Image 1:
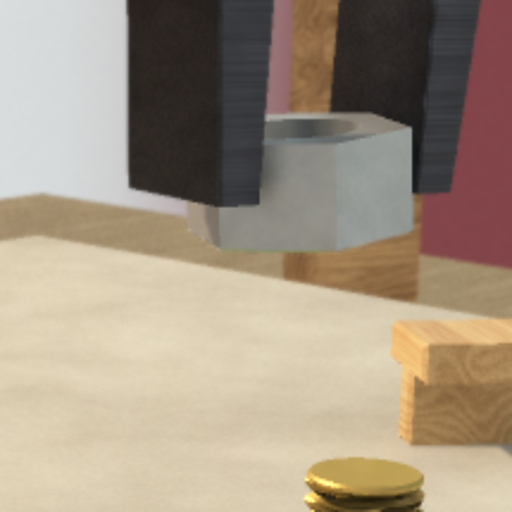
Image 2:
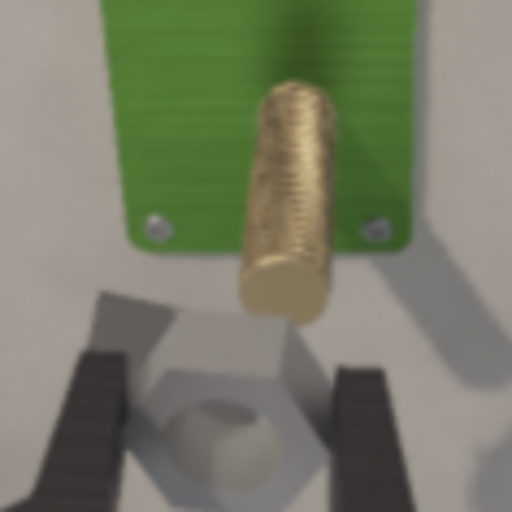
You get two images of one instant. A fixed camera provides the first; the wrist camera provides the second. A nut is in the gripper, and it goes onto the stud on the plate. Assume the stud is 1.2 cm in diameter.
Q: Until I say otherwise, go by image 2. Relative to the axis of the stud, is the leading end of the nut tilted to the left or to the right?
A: right

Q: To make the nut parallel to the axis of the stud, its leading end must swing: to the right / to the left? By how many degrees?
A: 4 degrees left

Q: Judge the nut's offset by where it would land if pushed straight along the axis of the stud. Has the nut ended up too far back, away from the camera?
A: No
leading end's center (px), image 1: (298, 232)
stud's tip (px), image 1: (365, 472)
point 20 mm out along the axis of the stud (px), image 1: (375, 273)
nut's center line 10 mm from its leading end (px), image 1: (295, 130)
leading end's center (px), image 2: (237, 382)
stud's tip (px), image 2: (284, 295)
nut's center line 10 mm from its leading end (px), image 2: (223, 445)
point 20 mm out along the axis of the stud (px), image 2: (275, 405)
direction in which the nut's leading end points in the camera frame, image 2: [0.16, -0.49, 0.85]
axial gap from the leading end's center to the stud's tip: 24 mm
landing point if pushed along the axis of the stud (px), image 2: (251, 252)
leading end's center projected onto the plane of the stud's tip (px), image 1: (289, 465)

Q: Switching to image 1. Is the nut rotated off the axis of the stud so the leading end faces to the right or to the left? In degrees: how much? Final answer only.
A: 4 degrees right

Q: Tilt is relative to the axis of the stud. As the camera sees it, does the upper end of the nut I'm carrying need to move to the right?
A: Yes
